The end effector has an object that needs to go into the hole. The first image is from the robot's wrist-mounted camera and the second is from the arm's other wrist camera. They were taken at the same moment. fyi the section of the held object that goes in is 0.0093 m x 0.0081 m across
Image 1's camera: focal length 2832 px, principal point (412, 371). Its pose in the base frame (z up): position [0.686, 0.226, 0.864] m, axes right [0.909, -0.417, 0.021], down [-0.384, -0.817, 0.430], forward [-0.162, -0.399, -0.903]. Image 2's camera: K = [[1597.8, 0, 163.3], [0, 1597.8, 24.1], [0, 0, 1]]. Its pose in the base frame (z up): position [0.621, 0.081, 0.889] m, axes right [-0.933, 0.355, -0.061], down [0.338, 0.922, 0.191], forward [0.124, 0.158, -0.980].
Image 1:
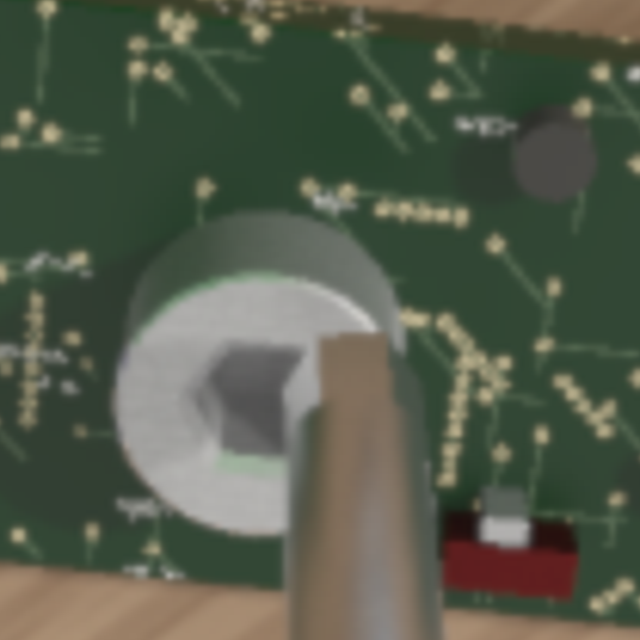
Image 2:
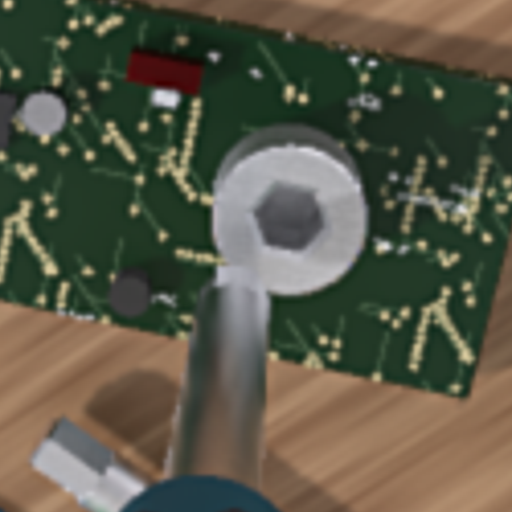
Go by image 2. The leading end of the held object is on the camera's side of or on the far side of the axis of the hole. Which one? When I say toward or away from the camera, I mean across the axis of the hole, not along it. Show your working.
Image 2: tip at (234, 295), hole at (289, 221)
Image 1: tip at (352, 381), hole at (260, 409)
Let g be the gap along the axis, d the offset away from image 2's camera, and s the offset to the right in image 2
s ≈ -7.3 mm
In image 2 it looks 9.2 mm out along the axis: 0.31 g + 0.95 d + 0.05 s = 9.2
In image 1 it looks -2.3 mm out along the axis: 0.44 g - 0.89 d + 0.14 s = -2.3
Solving: g = 10.5 mm, d = 6.6 mm
Final answer: Far side
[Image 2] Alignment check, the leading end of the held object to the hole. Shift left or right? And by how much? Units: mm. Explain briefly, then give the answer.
Tip at (234, 295), hole at (289, 221)
Gap along the axis ≈ 10.5 mm
Pushed straight in, it lands at (235, 268)
Its miss has a component of 53.5 px left
Scale that way ≈ 7.33 px/mm
Offset = 53.5 / 7.33 = 7.3 mm
Final answer: 7.3 mm right
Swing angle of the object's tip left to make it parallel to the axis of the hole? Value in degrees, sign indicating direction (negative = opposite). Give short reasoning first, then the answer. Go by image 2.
Tip at (234, 295)
50 mm back along its center line: (216, 446)
If it were straight, that would be at (225, 473)
The difference has a component of 9.0 px left
At about 10.0 px/mm, that's 9.0 / 10.0 = 0.9 mm
Its back end leans asin(0.9 / 50) = 1° that way, so its tip points right
Final answer: 1
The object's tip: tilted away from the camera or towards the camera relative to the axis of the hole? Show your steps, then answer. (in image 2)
If it were straight, the object would be seen about 21° from end-on
It's seen about 17° from end-on
Its back end leans 21 - 17 = 4° towards the camera, so its tip points away from the camera
Final answer: Away
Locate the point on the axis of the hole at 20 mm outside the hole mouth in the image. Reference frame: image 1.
(251, 543)
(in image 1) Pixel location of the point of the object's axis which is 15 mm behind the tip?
(358, 495)
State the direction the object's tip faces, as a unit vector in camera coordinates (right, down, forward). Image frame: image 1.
[-0.04, -0.48, 0.88]
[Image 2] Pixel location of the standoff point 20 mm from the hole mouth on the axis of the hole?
(292, 272)
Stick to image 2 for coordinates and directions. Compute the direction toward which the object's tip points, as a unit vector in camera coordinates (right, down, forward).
[0.08, -0.13, 0.99]
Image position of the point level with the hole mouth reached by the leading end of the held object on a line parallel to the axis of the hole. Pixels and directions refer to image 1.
(352, 318)
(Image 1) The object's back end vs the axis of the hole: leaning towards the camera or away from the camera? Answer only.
Away
